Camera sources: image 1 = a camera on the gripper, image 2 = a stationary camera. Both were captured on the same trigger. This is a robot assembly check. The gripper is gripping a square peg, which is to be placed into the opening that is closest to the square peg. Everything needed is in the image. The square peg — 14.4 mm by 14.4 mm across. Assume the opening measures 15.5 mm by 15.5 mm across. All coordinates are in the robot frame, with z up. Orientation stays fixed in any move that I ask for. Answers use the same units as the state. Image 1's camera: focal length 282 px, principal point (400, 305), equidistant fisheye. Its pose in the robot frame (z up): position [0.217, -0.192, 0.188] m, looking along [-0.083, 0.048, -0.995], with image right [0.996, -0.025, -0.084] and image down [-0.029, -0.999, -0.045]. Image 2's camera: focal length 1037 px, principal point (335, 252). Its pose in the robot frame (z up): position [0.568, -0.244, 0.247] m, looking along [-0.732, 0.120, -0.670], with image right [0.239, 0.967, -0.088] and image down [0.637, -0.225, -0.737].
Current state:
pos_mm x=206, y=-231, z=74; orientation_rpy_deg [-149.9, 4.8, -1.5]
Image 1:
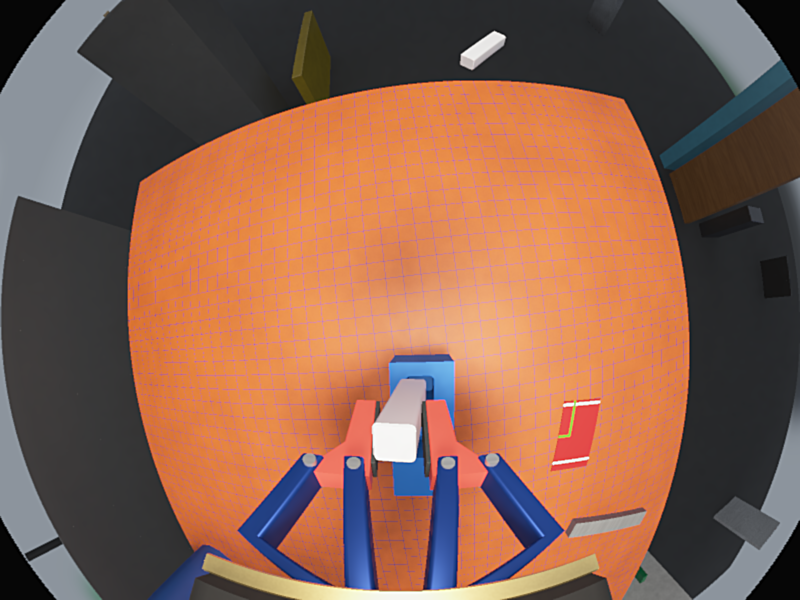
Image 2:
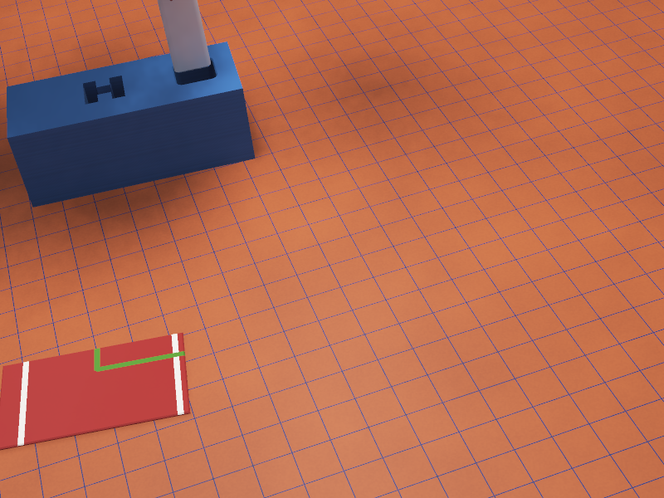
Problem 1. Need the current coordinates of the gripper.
x=206, y=-231, z=74
